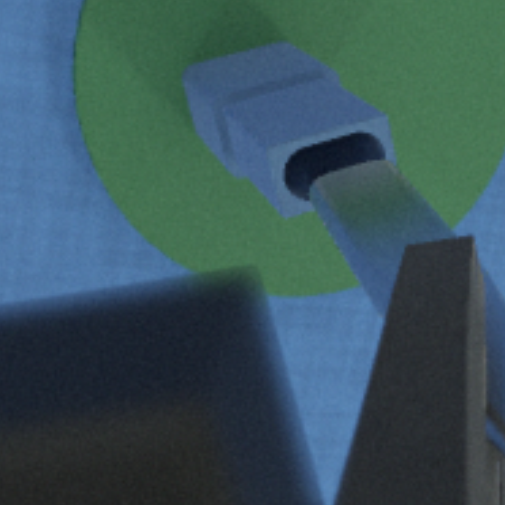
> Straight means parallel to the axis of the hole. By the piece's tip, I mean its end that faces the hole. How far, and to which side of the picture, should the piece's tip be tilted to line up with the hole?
4° to the left
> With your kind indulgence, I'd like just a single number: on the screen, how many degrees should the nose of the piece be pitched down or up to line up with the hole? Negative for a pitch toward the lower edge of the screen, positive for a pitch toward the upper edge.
-3°
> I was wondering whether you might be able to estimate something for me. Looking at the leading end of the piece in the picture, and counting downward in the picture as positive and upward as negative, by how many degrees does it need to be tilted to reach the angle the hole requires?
+3°
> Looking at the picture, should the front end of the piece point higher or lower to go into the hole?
lower
